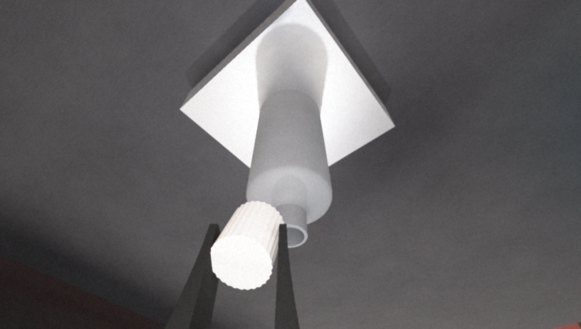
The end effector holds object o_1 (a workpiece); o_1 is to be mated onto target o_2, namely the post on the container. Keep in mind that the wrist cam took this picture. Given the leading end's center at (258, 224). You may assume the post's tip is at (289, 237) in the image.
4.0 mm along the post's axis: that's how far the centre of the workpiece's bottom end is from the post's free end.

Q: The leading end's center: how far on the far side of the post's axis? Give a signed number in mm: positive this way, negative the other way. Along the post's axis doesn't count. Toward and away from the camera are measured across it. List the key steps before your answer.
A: Leading end at (258, 224), post at (289, 237)
Gap along the axis ≈ 4.0 mm
Pushed straight on, it lands at (259, 217)
Its miss has a component of 18.6 px to the near side
Scale that way ≈ 1.49 px/mm
Offset = 18.6 / 1.49 = 12.5 mm
Answer: -12.5
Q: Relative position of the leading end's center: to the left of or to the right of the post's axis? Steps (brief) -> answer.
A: Leading end at (258, 224), post at (289, 237)
Gap along the axis ≈ 4.0 mm
Pushed straight on, it lands at (259, 217)
Its miss has a component of 31.0 px left
Scale that way ≈ 2.33 px/mm
Offset = 31.0 / 2.33 = 13.3 mm
Answer: Left
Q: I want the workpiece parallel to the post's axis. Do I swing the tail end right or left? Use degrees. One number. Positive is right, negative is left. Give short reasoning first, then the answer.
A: Leading end at (258, 224)
20 mm back along its center line: (244, 255)
If it were straight, that would be at (253, 269)
The difference has a component of 9.6 px left
At about 2.89 px/mm, that's 9.6 / 2.89 = 3.3 mm
Its tail end leans asin(3.3 / 20) = 9° that way, so its leading end points right
Answer: 9
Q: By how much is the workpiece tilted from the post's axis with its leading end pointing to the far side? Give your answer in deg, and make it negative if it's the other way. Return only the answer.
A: 19
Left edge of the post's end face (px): (270, 236)
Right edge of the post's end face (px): (307, 237)
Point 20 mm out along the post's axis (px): (289, 279)
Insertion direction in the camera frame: [0.00, -0.63, 0.77]
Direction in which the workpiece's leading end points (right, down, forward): [0.14, -0.34, 0.93]
